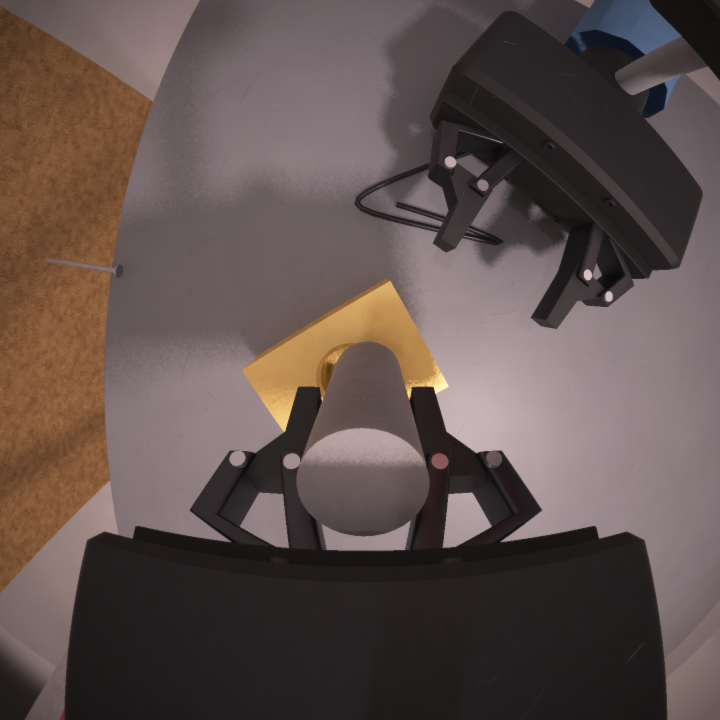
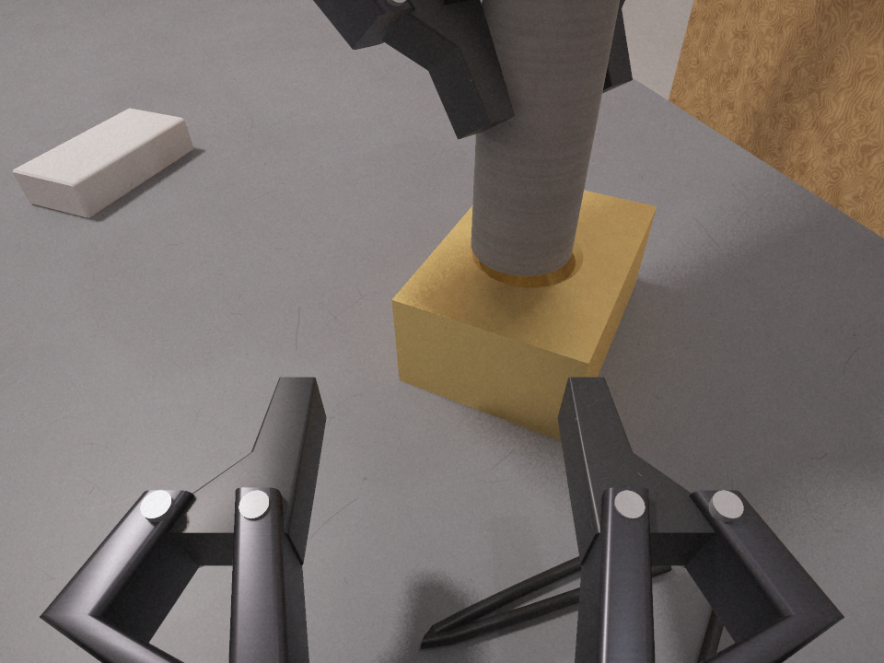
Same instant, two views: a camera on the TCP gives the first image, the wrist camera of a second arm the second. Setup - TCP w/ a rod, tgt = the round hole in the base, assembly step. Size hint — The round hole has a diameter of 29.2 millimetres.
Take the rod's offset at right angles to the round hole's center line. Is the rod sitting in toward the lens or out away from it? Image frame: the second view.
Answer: in
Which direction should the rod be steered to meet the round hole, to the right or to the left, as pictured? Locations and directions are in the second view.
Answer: It should be steered to the right.
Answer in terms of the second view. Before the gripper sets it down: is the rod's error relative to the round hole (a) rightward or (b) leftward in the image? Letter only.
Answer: b
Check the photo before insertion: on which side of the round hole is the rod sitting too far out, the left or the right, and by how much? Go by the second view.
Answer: The left, 1.9 mm
